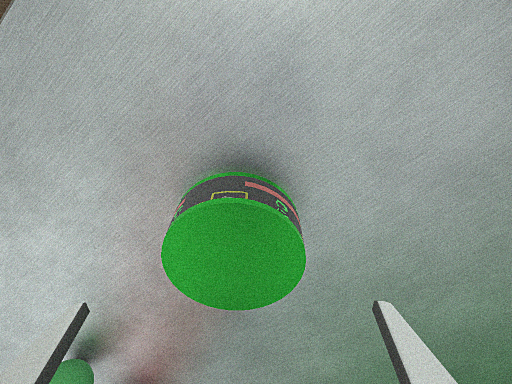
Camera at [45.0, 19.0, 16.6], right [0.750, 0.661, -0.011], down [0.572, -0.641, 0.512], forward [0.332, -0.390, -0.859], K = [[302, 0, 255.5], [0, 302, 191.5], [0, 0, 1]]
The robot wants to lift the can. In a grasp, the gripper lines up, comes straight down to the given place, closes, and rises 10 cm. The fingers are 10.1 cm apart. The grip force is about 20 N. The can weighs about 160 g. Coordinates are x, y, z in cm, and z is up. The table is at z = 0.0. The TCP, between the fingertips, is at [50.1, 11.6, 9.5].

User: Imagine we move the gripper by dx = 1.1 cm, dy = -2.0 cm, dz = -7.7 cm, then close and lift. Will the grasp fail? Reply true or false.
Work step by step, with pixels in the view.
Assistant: Open fingertips: [151, 225] and [316, 223]
Their height above the table: 1.8 cm
Way in: clear.
The fingers overlap it by 1.7 cm from their tips.
Width at the pads: 7.9 cm
Once gripped, the pads press on it about 20° from head-on.
Weight: about 160 g
Center of mass: [235, 243], 1.6 cm horizontally from the middle of where it's gripped
The pads can hold that.
Answer: false

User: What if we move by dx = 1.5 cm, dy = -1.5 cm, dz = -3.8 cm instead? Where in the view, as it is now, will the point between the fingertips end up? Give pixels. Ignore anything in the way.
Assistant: [240, 270]

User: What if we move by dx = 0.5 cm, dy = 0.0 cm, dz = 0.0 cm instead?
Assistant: [240, 312]

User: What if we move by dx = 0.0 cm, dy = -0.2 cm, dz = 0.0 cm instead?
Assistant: [225, 308]

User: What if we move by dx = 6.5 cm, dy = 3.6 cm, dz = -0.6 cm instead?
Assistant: [415, 320]

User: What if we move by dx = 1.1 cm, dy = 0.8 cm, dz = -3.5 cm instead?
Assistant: [265, 244]

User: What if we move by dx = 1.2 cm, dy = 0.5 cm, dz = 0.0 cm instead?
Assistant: [263, 313]

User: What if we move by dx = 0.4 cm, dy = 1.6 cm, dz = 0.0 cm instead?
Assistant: [266, 287]

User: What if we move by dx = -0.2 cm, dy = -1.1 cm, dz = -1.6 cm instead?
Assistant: [211, 283]
